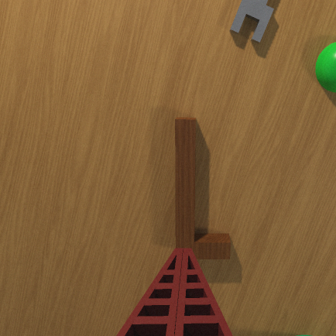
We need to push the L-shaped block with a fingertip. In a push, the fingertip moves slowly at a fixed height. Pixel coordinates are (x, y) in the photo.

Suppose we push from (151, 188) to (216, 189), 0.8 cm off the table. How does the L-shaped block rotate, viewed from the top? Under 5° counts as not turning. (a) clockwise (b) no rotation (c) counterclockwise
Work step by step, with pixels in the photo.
In the photo, it goes mostly right.
The center of mass is at (191, 201).
The push's line passes above the center of mass.
Pushing right, above the center of mass, turns it clockwise.
Answer: a
